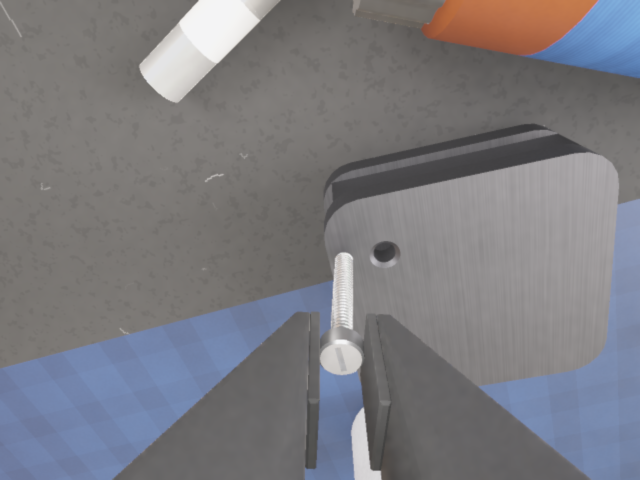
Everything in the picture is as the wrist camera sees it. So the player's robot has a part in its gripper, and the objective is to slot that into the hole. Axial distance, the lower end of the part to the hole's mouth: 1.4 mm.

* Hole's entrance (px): (385, 254)
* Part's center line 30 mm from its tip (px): (341, 354)
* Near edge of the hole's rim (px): (383, 244)
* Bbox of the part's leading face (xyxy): [335, 252, 352, 266]
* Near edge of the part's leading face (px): (342, 252)
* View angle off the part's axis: 31°
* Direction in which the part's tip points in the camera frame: [0.06, -0.48, 0.87]
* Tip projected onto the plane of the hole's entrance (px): (343, 256)

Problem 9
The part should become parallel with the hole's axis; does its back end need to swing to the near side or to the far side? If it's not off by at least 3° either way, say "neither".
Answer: neither
